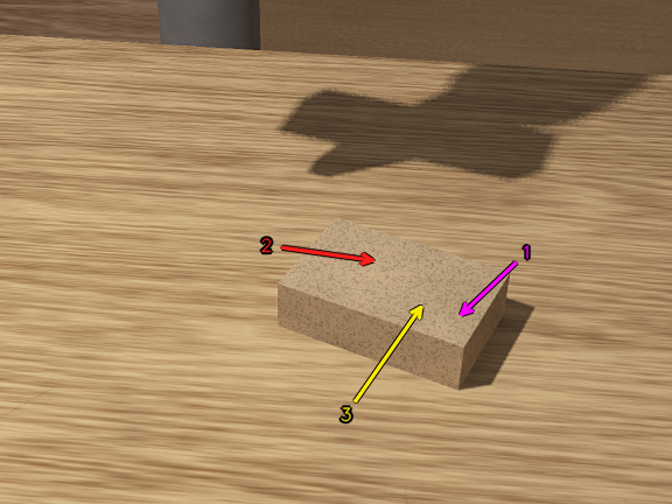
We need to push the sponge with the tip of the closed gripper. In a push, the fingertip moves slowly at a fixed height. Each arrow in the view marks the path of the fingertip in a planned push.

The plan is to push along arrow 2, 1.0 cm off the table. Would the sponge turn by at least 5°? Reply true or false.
true

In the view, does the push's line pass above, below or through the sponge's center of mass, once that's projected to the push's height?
Above it

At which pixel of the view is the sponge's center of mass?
(393, 299)

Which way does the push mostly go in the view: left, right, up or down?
right
